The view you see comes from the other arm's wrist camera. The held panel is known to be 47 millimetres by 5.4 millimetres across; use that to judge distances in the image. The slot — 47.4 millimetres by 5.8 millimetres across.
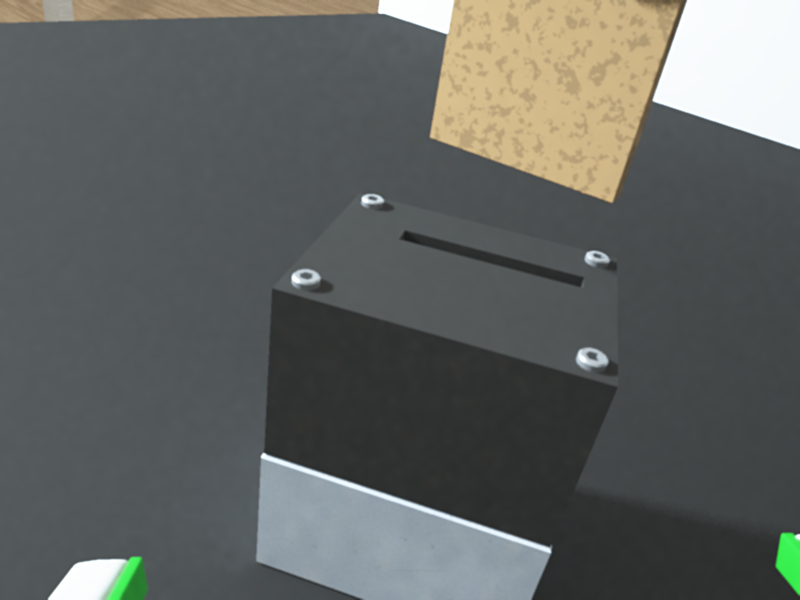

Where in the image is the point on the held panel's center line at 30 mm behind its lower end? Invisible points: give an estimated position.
[554, 30]
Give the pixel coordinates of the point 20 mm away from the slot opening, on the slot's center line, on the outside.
[509, 185]
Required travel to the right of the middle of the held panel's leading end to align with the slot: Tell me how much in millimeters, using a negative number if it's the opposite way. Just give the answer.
-1
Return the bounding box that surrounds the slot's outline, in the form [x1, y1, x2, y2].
[398, 230, 584, 288]
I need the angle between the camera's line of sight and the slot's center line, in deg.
62.9°
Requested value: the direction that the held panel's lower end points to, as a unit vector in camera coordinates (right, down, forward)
[-0.14, 0.83, 0.53]
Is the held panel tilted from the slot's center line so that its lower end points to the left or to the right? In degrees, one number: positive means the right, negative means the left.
0.3
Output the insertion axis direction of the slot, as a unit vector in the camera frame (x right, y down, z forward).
[-0.15, 0.83, 0.53]
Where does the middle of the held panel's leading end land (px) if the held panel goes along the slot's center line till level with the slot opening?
[496, 258]
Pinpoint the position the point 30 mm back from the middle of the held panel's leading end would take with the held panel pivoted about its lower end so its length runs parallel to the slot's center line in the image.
[554, 30]
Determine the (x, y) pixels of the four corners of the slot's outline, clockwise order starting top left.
[405, 230], [584, 277], [583, 288], [398, 239]
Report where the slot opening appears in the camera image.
[491, 258]
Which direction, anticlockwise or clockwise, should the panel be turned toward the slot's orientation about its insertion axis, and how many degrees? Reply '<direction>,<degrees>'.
anticlockwise,18.5
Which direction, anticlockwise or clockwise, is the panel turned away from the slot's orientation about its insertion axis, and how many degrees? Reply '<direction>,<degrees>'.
clockwise,18.5
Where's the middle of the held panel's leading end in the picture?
[519, 166]
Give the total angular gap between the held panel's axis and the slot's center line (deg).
0.3°
